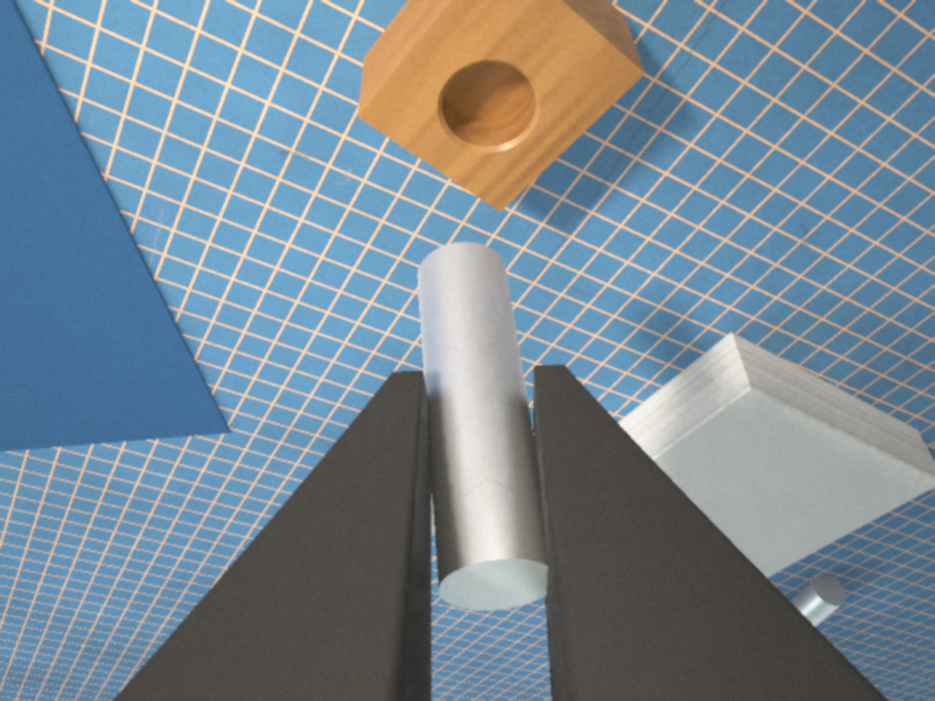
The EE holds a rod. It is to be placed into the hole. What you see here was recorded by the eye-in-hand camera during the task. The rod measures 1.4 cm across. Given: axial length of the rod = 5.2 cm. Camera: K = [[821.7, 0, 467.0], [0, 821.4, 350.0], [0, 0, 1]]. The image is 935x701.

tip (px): (461, 275)
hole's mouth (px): (489, 108)
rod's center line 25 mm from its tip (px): (476, 402)
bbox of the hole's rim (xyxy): [442, 64, 536, 149]
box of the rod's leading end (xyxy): [417, 241, 505, 305]
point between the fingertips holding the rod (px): (480, 395)
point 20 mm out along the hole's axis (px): (494, 169)
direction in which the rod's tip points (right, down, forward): [-0.09, -0.76, 0.64]
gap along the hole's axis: 42.0 mm
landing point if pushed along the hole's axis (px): (456, 129)

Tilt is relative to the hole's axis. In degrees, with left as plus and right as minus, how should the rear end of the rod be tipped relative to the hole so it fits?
+3°

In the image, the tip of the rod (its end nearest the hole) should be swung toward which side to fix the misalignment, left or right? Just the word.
right

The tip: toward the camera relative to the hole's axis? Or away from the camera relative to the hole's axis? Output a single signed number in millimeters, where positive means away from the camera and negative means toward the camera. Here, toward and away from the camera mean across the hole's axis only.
4.1

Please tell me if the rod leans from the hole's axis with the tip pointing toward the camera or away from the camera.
toward

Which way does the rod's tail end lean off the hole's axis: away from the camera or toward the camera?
away
